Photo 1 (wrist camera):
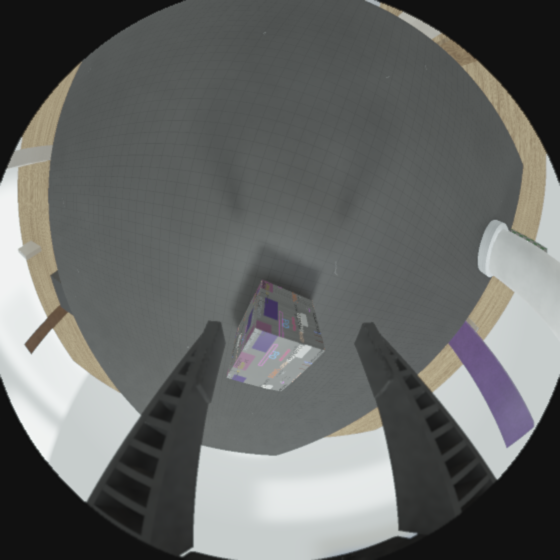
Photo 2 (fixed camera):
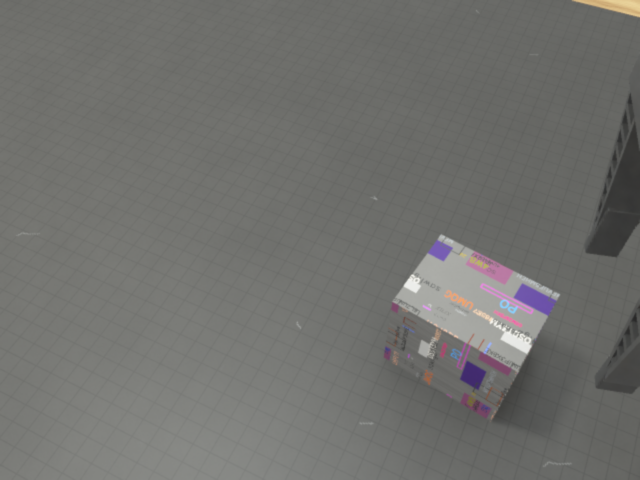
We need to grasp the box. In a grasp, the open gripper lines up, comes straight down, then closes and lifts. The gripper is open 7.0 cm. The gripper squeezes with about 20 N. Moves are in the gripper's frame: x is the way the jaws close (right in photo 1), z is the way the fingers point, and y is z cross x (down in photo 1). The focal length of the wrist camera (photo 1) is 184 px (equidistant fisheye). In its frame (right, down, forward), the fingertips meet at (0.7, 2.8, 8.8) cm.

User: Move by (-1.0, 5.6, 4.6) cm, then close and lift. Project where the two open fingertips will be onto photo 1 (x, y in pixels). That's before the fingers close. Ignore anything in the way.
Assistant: (233, 340) and (311, 342)

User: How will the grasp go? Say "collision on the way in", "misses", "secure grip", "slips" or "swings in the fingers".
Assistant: secure grip

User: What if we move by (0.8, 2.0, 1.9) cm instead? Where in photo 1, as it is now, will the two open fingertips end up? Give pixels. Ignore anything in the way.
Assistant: (246, 333) and (350, 333)

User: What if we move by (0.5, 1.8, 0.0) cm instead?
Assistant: (237, 355) and (356, 354)

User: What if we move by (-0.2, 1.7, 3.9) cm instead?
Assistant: (237, 311) and (332, 313)

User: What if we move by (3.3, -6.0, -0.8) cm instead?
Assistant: (303, 212) and (452, 238)

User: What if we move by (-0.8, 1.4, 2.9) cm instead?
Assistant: (224, 316) and (327, 319)

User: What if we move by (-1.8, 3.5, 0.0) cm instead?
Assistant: (206, 367) and (314, 372)

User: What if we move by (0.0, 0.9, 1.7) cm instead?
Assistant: (232, 323) and (344, 325)

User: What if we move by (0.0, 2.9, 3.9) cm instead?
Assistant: (240, 323) and (331, 324)
